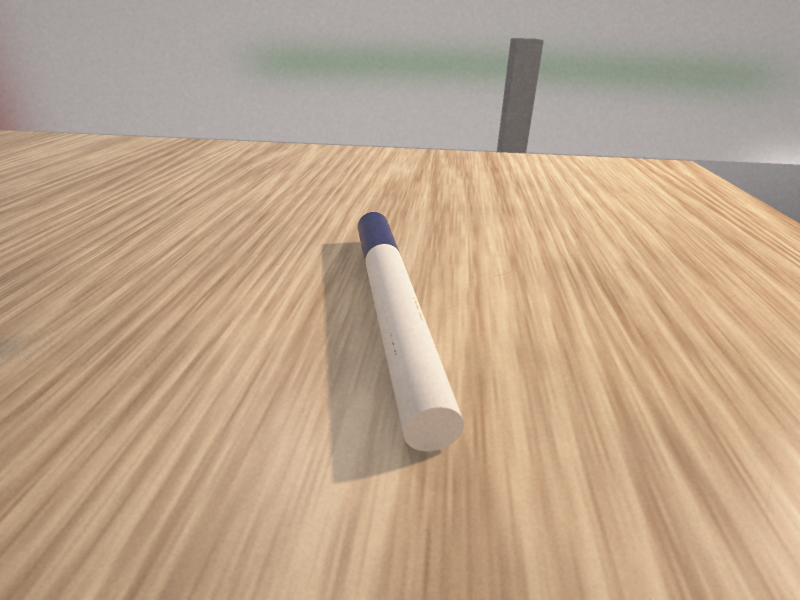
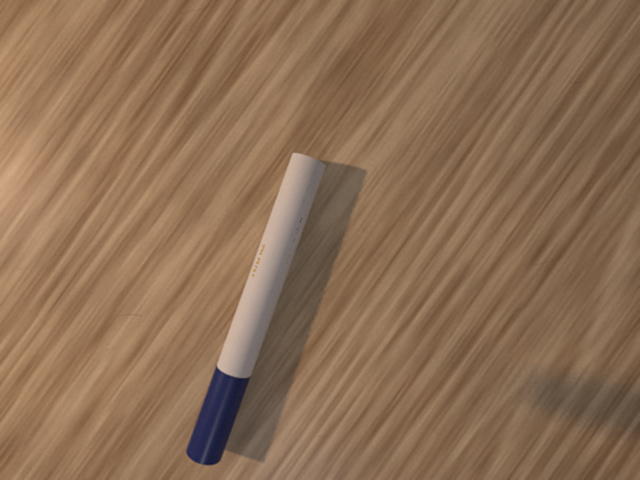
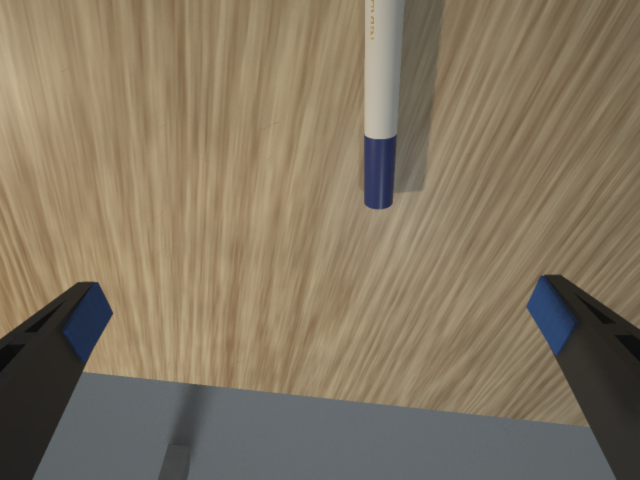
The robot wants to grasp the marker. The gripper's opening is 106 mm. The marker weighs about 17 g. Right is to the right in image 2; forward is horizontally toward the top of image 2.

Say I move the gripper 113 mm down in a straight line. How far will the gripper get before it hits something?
All the way
